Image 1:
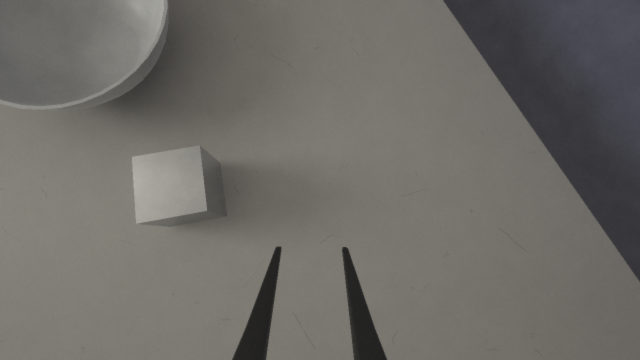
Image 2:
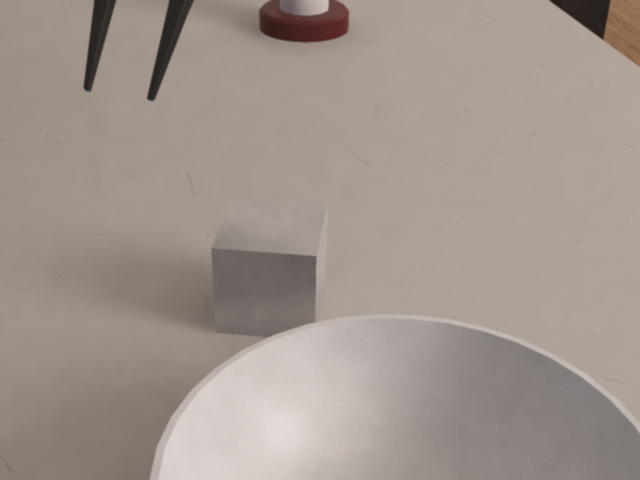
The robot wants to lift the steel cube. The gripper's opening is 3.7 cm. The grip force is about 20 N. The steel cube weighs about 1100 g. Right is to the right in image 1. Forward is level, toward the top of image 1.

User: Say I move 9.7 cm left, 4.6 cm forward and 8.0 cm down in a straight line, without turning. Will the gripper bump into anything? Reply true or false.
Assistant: true
